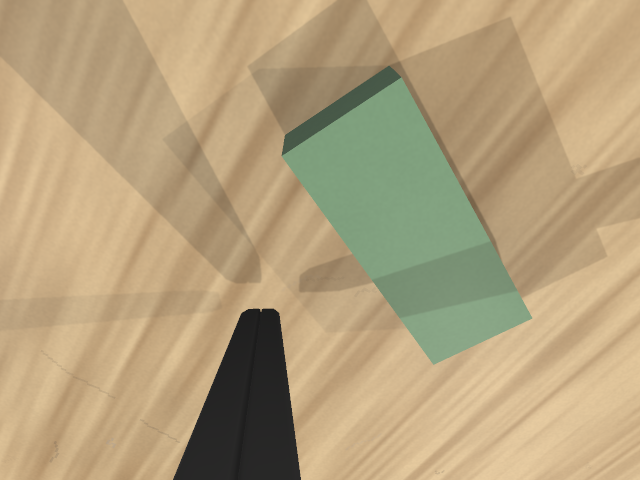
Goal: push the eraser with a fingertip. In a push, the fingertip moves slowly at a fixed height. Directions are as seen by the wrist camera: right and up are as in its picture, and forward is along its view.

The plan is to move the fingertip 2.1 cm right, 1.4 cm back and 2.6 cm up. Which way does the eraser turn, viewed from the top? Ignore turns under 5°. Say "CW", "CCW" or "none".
CW

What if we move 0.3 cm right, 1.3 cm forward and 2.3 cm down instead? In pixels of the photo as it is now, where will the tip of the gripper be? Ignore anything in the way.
(283, 411)

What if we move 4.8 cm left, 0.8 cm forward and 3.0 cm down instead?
(39, 453)

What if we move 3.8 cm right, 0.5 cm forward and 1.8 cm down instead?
(448, 399)
